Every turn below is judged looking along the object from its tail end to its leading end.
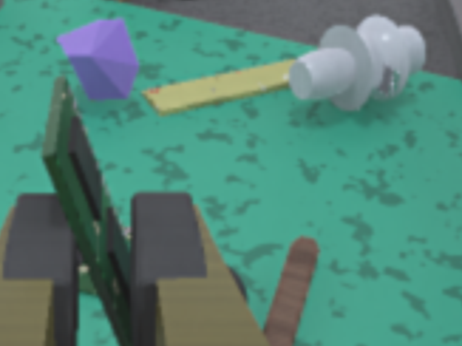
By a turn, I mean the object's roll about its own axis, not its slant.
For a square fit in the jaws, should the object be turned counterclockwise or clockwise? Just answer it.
clockwise
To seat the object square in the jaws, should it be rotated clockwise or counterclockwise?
clockwise
